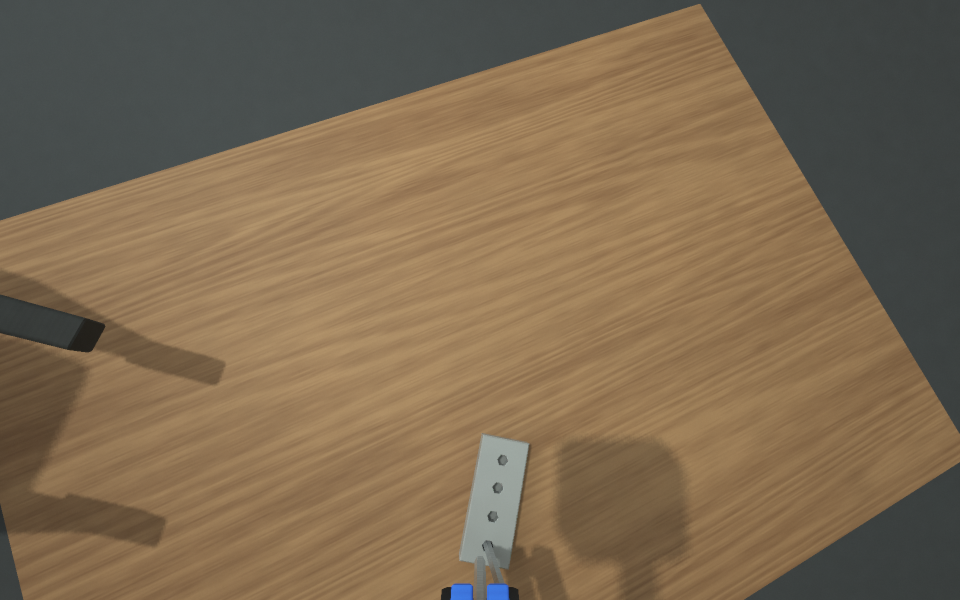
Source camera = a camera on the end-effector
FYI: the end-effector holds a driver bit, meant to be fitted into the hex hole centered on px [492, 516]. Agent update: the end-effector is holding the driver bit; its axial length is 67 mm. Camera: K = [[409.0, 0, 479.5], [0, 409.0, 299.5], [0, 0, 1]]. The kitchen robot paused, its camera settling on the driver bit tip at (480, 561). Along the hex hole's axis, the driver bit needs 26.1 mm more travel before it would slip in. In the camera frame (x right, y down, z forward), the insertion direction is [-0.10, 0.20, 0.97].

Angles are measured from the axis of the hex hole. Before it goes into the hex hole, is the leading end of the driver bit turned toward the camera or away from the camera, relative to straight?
away
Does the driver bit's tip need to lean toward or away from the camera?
It needs to lean toward the camera.
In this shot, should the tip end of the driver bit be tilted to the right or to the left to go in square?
It should be tilted to the left.
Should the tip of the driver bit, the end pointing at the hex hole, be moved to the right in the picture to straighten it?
No
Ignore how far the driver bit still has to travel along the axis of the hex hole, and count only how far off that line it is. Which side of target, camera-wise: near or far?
Far.
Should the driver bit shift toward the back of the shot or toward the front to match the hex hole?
Toward the front
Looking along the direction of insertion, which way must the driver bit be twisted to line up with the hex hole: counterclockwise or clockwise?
clockwise
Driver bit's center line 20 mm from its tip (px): (480, 581)
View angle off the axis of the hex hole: 18 degrees
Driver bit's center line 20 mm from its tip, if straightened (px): (486, 588)
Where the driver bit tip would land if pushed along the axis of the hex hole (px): (473, 534)
